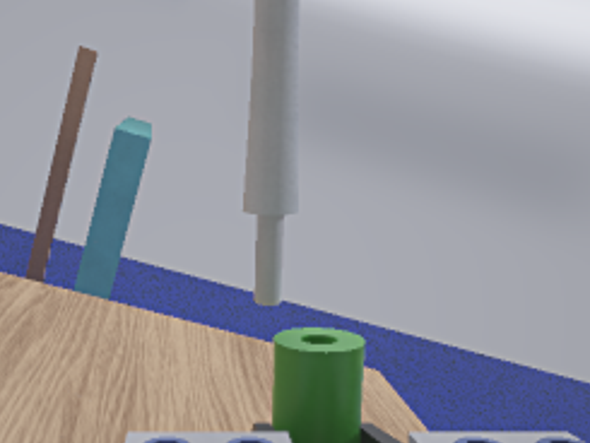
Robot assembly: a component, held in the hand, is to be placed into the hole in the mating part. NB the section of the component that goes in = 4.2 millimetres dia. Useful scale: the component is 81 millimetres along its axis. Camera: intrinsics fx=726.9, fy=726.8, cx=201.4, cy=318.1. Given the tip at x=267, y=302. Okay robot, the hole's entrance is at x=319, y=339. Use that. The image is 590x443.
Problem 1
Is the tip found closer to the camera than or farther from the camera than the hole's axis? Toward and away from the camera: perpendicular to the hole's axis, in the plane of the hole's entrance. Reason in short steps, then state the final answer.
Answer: Tip at x=267, y=302, hole at x=319, y=339
Gap along the axis ≈ 1.1 mm
Pushed straight in, it lands at x=267, y=308
Its miss has a component of 28.5 px farther from the camera
Scale that way ≈ 1.7 px/mm
Offset = 28.5 / 1.7 = 16.8 mm
So: Farther
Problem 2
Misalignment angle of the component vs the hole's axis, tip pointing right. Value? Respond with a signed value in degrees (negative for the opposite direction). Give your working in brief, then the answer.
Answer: Tip at x=267, y=302
30 mm back along its center line: x=274, y=101
If it were straight, that would be at x=272, y=101
The difference has a component of 2.3 px right
At about 6.94 px/mm, that's 2.3 / 6.94 = 0.3 mm
Its back end leans asin(0.3 / 30) = 1° that way, so its tip points left
So: -1
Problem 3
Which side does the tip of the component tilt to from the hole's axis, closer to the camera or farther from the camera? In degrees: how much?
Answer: 4° farther
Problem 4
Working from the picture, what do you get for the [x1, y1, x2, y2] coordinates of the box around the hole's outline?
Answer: [301, 334, 337, 344]
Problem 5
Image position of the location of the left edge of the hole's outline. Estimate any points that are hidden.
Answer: x=301, y=338
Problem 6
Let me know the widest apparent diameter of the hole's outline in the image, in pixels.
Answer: 36
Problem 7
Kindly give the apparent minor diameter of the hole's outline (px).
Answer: 9
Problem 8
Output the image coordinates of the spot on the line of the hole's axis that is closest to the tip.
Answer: x=319, y=331
